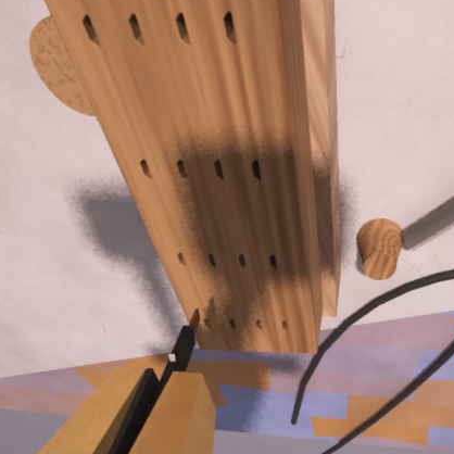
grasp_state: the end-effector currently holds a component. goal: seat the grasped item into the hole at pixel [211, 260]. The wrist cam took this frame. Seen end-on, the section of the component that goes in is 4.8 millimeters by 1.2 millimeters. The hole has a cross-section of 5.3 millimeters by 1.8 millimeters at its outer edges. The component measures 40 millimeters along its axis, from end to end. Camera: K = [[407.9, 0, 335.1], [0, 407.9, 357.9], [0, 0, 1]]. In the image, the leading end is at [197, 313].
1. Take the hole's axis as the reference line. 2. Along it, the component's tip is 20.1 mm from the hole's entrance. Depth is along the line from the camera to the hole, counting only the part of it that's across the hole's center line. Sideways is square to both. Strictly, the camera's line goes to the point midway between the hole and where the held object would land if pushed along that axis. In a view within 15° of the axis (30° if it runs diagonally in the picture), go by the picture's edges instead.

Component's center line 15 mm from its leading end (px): [183, 348]
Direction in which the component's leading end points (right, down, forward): [0.02, -0.72, 0.69]
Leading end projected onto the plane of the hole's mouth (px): [214, 270]
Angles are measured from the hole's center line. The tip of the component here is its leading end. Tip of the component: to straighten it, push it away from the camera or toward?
Toward
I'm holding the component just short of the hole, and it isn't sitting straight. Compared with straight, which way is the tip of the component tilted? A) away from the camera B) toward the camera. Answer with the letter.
A
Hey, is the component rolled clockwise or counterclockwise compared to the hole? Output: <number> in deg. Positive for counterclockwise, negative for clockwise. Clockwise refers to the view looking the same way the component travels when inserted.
-8.0
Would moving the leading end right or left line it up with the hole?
Left
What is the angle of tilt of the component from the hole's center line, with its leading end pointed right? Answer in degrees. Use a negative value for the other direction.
-0.4
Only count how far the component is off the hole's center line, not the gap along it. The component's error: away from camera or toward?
Away from the camera.
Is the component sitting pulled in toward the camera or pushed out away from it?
Pushed out away from the camera, 3.3 mm.
